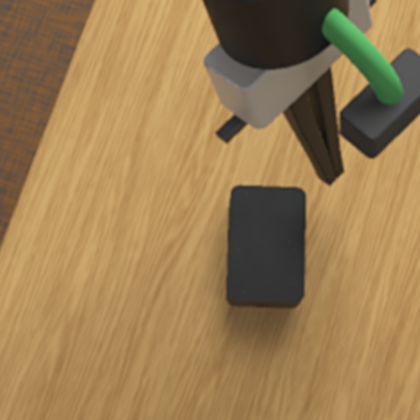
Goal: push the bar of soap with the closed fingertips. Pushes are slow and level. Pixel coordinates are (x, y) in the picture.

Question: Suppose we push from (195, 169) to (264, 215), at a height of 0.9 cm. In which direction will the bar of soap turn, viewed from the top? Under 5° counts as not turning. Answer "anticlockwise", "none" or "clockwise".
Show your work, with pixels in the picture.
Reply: In the picture, it goes mostly right.
The center of mass is at (265, 247).
The push's line passes above the center of mass.
Pushing right, above the center of mass, turns it clockwise.
Answer: clockwise
